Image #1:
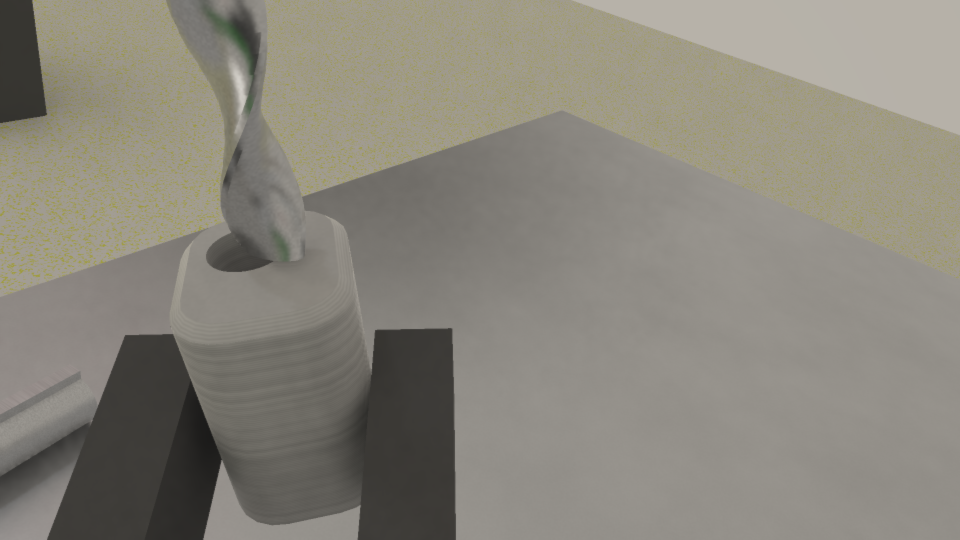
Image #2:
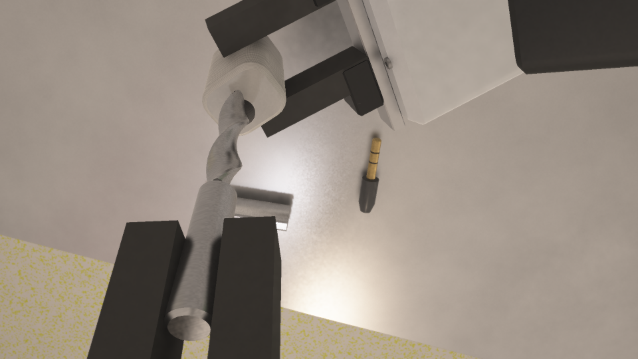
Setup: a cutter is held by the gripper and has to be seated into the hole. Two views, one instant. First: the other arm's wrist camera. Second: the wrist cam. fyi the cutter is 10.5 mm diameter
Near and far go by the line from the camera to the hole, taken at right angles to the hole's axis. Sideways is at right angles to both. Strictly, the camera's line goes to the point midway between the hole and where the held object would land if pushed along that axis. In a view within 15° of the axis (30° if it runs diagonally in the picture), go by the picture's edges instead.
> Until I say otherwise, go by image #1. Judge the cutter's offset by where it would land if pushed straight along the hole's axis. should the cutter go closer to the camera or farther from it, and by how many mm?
farther from the camera, 2.5 mm
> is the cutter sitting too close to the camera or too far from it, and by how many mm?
too close to the camera, 2.5 mm
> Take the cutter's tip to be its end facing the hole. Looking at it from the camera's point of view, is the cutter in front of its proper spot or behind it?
front
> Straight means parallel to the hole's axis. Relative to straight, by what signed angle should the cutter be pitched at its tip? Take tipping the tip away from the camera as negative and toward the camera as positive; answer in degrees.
-3°
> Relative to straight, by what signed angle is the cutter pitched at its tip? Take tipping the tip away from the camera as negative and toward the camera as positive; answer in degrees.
+3°
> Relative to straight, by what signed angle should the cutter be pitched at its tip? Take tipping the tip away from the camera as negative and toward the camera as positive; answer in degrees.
-3°
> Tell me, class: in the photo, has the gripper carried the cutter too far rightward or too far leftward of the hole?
It has carried it too far rightward.
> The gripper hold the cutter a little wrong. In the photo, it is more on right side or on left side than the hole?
Right side
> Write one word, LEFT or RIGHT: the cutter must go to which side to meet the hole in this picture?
LEFT
